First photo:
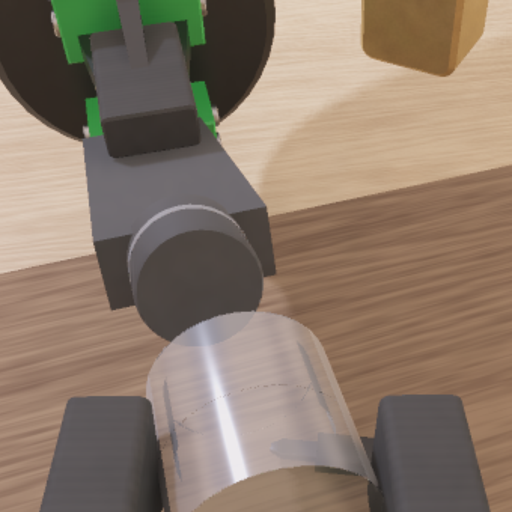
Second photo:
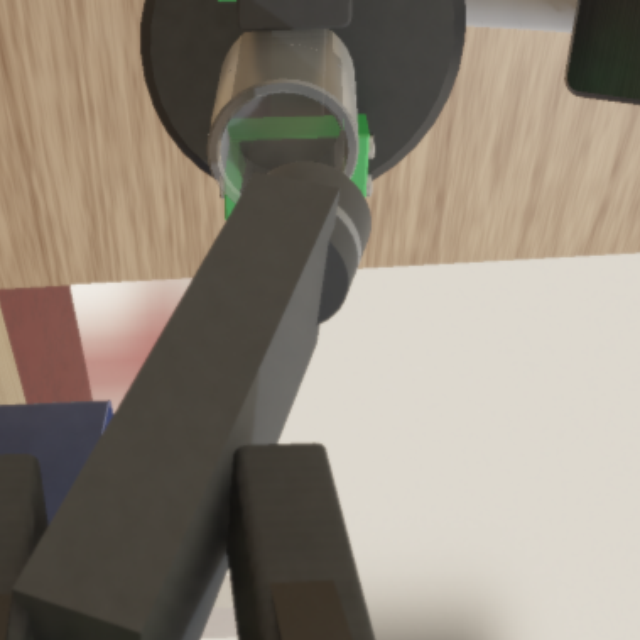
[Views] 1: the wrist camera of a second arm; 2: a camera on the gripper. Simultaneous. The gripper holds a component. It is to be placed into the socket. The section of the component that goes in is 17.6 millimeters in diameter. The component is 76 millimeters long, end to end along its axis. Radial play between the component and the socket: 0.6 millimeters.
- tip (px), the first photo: (200, 290)
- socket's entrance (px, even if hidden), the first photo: (238, 381)
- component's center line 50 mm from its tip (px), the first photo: (160, 186)
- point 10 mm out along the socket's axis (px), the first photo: (224, 330)
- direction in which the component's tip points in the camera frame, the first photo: [0.24, 0.46, -0.85]
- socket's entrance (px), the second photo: (281, 153)
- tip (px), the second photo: (310, 215)
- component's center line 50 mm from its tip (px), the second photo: (190, 470)
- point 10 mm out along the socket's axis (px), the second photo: (279, 187)
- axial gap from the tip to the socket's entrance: 13.6 mm
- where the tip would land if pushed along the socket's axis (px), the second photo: (311, 167)
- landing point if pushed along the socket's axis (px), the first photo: (217, 357)
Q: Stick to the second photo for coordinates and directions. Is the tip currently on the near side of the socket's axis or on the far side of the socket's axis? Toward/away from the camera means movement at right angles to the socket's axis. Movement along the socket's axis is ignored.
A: far side
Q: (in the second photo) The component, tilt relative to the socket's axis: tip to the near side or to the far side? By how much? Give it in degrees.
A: near side, 1°
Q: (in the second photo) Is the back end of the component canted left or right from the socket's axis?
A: left
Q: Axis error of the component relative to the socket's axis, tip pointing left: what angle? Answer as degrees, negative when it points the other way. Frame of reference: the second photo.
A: -14
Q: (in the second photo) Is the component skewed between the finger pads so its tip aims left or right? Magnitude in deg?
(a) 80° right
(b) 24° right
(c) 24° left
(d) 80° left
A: b
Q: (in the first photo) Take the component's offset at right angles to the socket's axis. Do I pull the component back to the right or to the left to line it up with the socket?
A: right
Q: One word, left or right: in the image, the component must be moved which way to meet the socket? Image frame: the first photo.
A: right
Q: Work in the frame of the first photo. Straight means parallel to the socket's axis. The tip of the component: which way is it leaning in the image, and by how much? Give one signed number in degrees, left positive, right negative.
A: -3°
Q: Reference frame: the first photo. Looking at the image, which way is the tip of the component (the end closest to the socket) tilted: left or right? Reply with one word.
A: right
